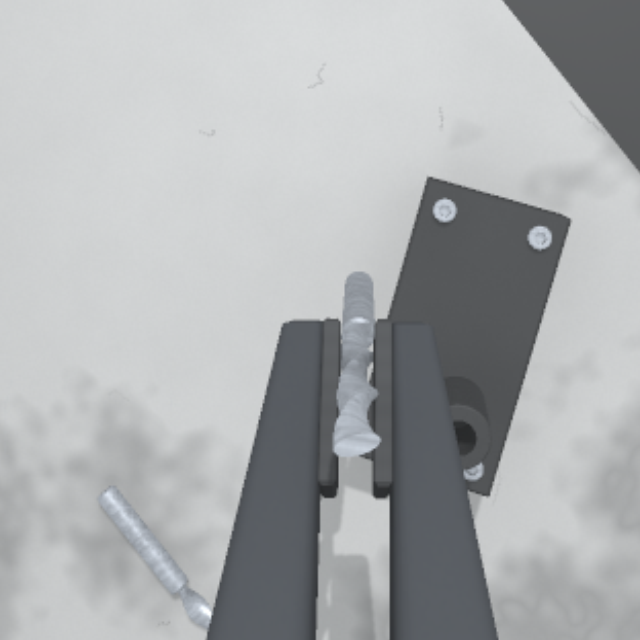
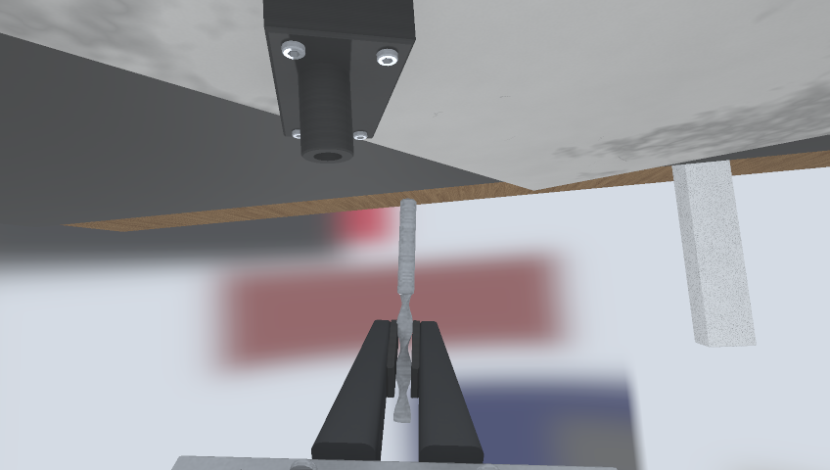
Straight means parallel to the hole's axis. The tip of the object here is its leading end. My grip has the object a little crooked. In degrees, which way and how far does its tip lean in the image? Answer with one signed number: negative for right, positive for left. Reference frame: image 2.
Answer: -6°
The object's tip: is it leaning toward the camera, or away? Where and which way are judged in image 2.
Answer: away
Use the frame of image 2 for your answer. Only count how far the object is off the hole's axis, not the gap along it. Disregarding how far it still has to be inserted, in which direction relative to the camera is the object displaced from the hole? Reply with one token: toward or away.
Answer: away
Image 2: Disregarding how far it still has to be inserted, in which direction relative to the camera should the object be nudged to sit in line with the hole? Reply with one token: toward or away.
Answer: toward
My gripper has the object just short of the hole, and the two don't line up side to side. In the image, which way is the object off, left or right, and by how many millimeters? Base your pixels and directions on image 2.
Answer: Right, 21.5 mm
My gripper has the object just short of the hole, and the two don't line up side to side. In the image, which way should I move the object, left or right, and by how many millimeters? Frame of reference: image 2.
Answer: Left, 21.5 mm
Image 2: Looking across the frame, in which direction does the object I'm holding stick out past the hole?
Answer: To the right.
